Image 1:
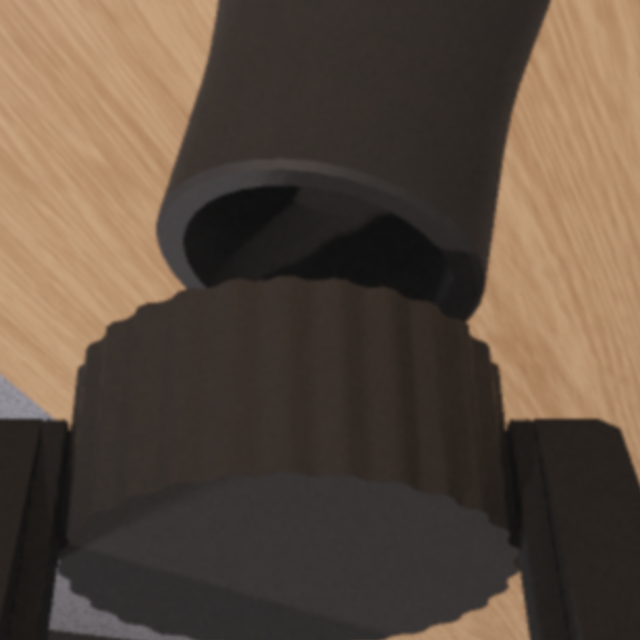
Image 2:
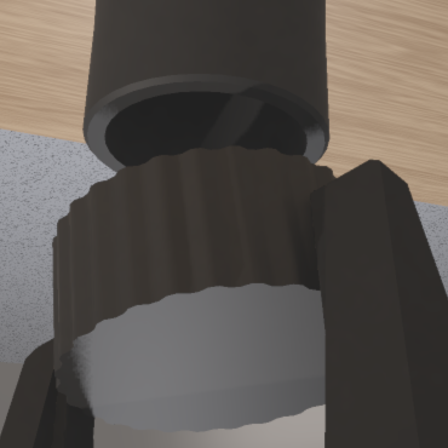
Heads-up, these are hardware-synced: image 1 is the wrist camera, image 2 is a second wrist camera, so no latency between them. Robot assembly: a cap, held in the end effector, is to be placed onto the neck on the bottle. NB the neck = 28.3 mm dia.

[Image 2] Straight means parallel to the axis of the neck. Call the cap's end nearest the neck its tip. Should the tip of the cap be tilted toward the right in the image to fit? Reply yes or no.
yes

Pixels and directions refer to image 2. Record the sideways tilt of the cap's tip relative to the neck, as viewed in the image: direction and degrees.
Left, 8°

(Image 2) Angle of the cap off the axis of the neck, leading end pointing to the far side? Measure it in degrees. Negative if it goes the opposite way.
9

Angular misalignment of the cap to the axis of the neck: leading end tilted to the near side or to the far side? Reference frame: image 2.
Far side

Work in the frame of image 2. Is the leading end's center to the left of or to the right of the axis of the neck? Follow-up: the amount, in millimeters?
1 mm right

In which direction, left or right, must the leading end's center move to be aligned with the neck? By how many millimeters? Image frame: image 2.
1 mm left

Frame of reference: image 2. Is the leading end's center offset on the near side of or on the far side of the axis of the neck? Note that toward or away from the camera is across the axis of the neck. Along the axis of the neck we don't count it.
Far side

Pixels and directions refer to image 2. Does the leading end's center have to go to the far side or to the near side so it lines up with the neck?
Near side
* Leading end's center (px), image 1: (288, 392)
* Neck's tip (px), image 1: (316, 269)
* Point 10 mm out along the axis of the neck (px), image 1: (292, 372)
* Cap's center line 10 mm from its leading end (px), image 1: (288, 509)
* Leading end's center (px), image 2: (207, 238)
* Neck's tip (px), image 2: (205, 143)
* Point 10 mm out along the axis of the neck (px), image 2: (202, 224)
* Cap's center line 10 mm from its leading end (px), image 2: (219, 322)
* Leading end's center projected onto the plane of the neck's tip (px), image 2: (210, 147)
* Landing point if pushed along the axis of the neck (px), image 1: (315, 276)
